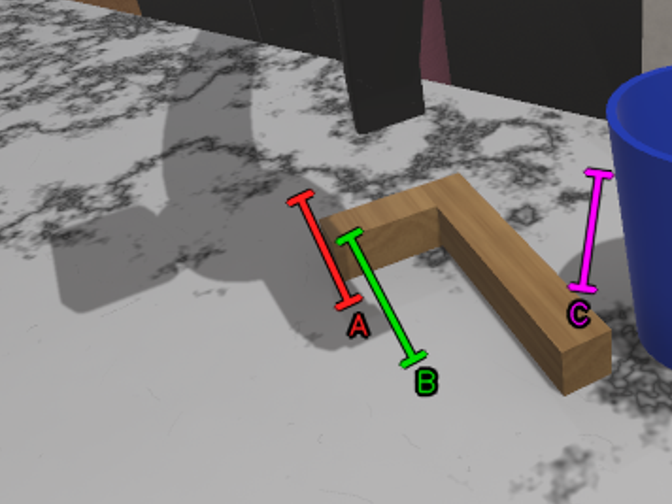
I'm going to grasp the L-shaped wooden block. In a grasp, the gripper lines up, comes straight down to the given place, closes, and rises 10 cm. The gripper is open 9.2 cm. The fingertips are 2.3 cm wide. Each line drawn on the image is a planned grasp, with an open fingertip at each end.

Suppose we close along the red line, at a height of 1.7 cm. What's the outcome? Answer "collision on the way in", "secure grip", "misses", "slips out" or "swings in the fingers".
secure grip
